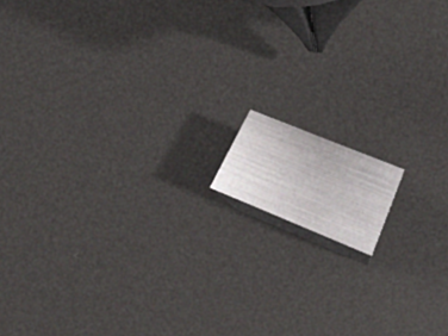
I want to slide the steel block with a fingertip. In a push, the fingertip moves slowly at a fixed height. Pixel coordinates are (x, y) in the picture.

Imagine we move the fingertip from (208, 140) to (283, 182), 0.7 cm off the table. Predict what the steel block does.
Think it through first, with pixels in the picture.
In the picture, it goes mostly right.
The center of mass is at (312, 191). Projected to the push's height, it's at (315, 199).
The push's line passes through the center of mass.
Pushing right, through the center of mass, slides it with almost no turn.
Answer: It slides along with almost no turn.
